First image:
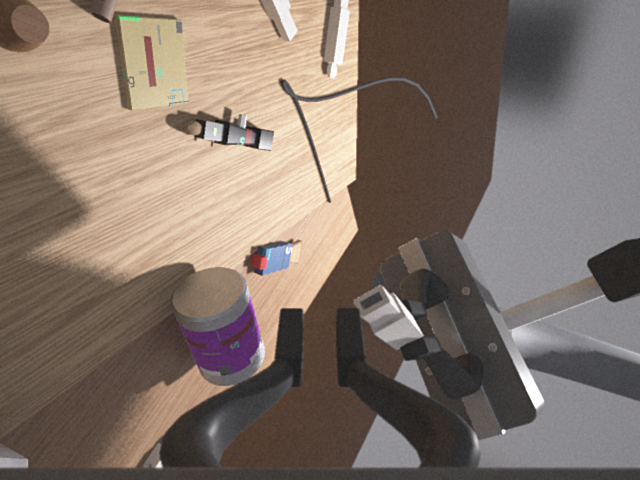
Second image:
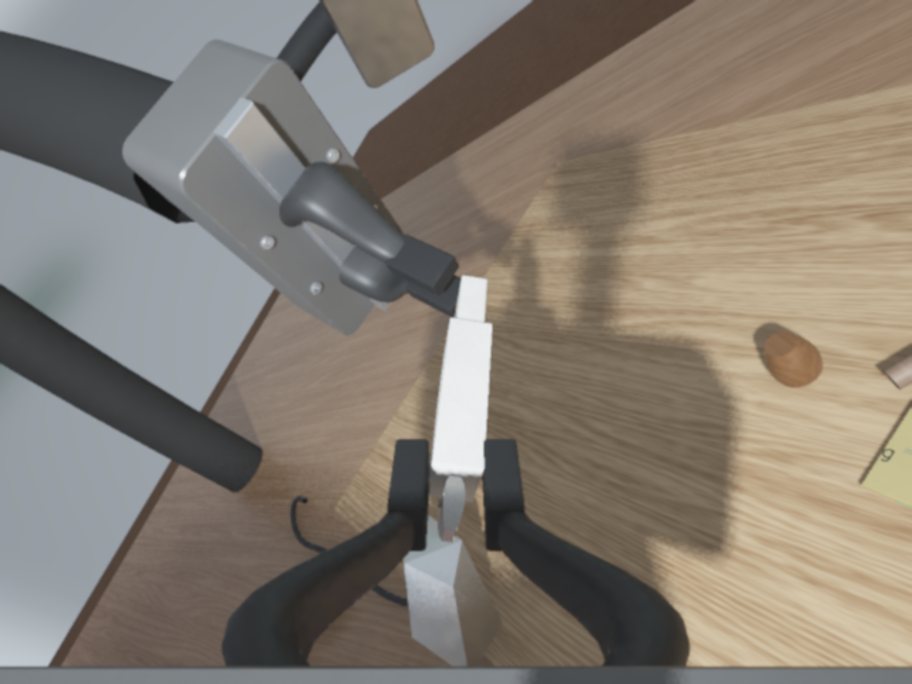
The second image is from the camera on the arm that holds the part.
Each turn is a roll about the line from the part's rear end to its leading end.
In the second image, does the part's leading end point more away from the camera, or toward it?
away
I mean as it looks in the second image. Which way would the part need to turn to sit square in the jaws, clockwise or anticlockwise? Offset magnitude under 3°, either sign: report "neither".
anticlockwise
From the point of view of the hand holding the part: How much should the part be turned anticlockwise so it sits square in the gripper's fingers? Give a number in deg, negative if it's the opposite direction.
+8
